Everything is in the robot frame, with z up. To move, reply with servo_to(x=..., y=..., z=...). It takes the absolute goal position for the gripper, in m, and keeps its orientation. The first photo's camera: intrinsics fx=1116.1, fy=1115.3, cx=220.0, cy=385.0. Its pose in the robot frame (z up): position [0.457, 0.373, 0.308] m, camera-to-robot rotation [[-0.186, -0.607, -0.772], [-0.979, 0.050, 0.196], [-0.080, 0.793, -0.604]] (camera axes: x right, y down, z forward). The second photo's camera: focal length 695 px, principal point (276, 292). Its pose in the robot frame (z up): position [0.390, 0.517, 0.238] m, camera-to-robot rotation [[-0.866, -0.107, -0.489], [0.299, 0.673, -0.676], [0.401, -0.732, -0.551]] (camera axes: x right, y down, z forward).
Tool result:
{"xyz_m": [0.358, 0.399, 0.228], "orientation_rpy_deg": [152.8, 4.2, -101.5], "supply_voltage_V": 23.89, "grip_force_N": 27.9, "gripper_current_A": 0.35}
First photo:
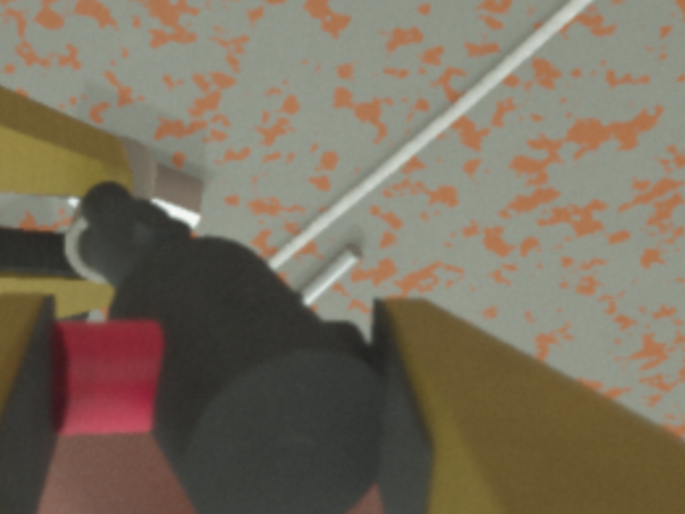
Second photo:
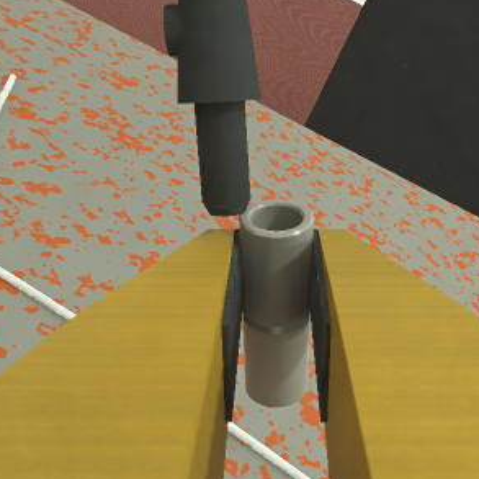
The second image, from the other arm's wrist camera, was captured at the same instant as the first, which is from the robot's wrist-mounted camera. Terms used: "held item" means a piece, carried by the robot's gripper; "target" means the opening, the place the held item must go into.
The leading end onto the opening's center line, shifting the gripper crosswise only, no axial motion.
servo_to(x=0.350, y=0.401, z=0.231)
